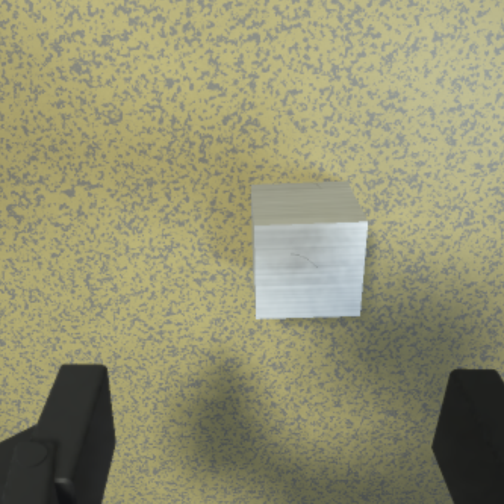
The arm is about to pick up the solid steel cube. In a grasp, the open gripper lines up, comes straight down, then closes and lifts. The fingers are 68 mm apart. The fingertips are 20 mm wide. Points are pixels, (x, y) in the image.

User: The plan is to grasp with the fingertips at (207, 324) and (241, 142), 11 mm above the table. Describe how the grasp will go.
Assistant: It slips out as the fingers close.
